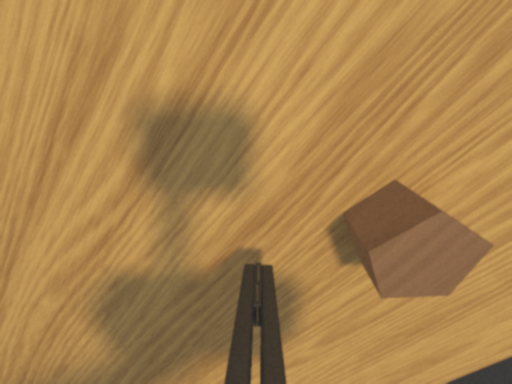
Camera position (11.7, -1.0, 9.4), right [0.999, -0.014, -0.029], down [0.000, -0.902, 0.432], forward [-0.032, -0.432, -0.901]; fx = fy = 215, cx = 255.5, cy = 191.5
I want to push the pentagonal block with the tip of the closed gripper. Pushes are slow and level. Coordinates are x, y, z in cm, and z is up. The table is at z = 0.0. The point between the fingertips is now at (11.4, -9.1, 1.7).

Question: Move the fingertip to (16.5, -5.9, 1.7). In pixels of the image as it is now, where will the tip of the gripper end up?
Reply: (377, 217)

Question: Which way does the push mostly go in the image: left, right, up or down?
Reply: right

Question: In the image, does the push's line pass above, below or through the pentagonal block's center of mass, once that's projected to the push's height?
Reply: Above it

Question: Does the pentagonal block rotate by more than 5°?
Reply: Yes.
